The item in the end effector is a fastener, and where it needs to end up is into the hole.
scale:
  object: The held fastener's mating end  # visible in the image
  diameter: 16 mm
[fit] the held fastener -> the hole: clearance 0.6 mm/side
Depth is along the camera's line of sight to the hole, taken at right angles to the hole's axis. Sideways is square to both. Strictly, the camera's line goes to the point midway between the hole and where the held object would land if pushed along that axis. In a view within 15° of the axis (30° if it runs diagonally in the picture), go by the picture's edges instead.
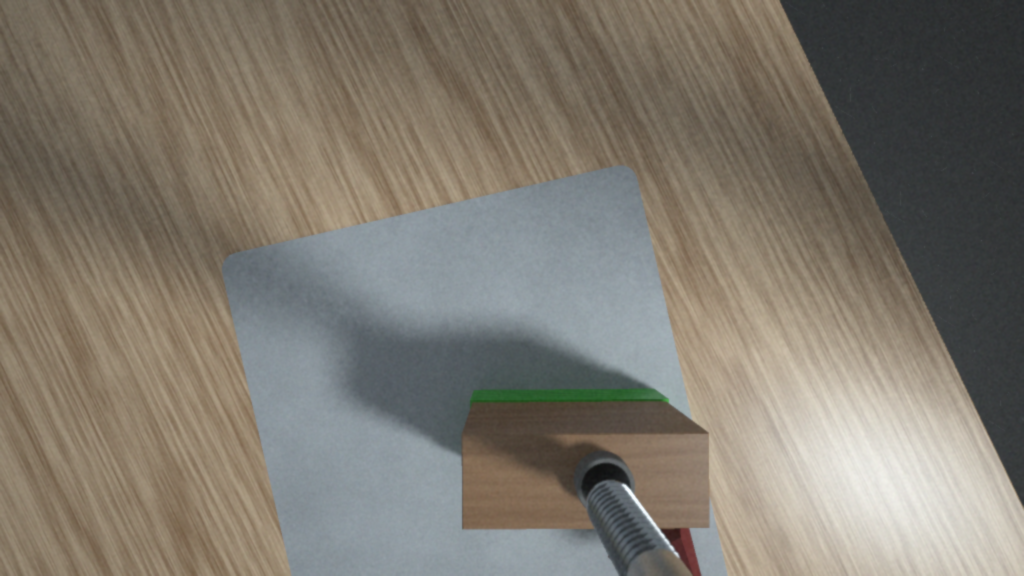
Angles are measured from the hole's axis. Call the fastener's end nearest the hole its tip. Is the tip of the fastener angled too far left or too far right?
Too far left
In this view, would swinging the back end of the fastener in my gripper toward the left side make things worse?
No
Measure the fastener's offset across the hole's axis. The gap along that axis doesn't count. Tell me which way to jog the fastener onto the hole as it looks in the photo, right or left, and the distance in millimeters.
Right, 1 millimeter
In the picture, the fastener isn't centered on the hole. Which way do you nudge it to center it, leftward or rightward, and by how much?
Rightward, 1 mm
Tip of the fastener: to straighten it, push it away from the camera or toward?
Away
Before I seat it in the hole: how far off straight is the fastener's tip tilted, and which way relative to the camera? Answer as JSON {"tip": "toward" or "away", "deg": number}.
{"tip": "toward", "deg": 7}
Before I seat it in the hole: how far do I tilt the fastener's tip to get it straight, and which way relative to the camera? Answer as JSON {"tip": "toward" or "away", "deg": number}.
{"tip": "away", "deg": 7}
